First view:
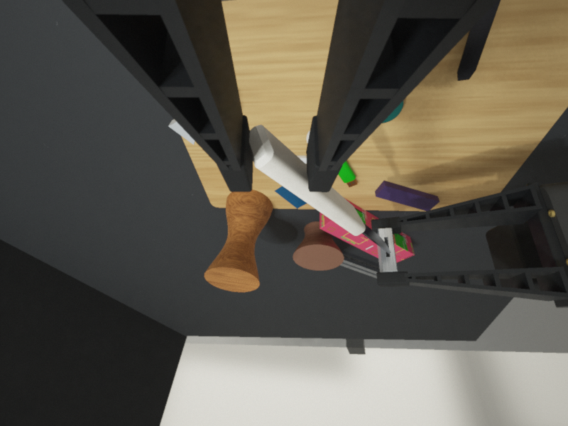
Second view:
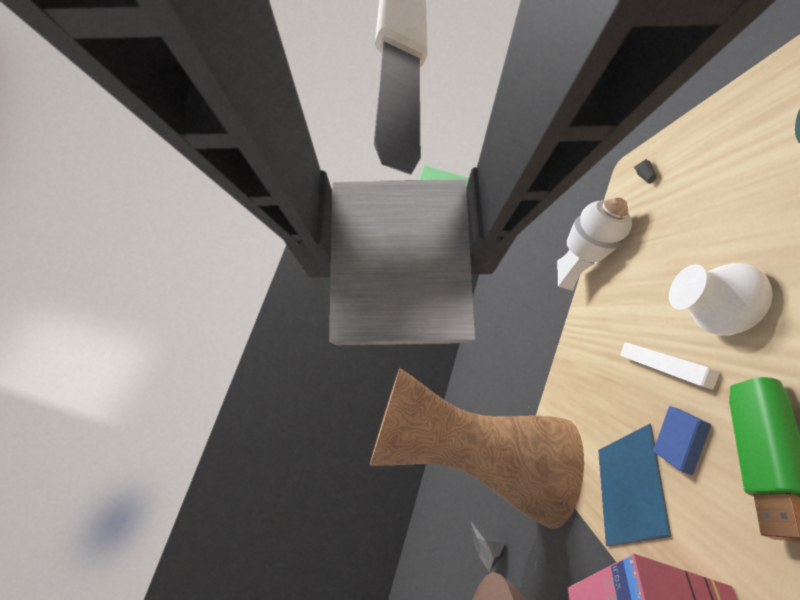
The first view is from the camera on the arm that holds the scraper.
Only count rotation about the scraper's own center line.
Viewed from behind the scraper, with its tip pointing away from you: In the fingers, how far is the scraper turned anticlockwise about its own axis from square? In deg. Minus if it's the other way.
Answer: +20
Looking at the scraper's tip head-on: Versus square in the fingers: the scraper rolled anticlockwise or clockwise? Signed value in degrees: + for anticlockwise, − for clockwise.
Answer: -20
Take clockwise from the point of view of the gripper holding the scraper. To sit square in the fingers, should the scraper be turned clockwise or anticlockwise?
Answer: clockwise
